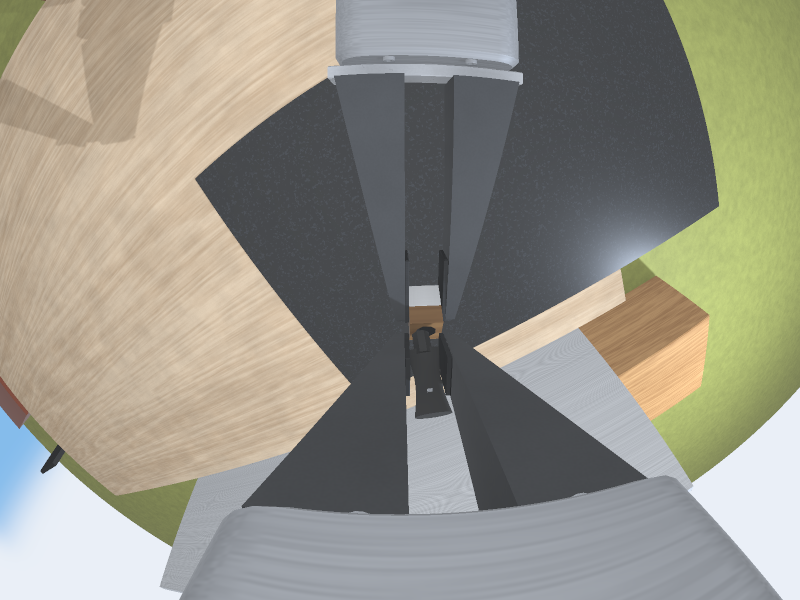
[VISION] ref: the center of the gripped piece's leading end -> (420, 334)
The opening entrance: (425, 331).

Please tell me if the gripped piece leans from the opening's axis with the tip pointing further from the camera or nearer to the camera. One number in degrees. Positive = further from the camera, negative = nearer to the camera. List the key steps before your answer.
If it were straight, the gripped piece would be seen about 61° from end-on
It's seen about 57° from end-on
Its back end leans 61 - 57 = 4° nearer to the camera, so its tip points further from the camera
=> +4

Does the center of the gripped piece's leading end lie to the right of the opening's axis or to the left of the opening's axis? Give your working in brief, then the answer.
Tip at (420, 334), opening at (425, 331)
Gap along the axis ≈ 1.8 mm
Pushed straight in, it lands at (420, 331)
Its miss has a component of 5.8 px to the left
Scale that way ≈ 1.93 px/mm
Offset = 5.8 / 1.93 = 3.0 mm
=> Left

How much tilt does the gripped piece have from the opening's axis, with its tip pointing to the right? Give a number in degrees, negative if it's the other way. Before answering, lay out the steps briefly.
Tip at (420, 334)
30 mm back along its center line: (429, 387)
If it were straight, that would be at (424, 389)
The difference has a component of 4.4 px to the right
At about 2.12 px/mm, that's 4.4 / 2.12 = 2.1 mm
Its back end leans asin(2.1 / 30) = 4° that way, so its tip points to the left
=> -4

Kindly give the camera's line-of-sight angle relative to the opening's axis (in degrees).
60°

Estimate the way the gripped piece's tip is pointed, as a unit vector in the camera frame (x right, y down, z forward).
[-0.10, -0.77, 0.63]

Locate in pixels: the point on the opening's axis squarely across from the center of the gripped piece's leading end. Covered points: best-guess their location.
(426, 334)

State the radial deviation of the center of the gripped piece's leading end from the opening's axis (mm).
3.0 mm
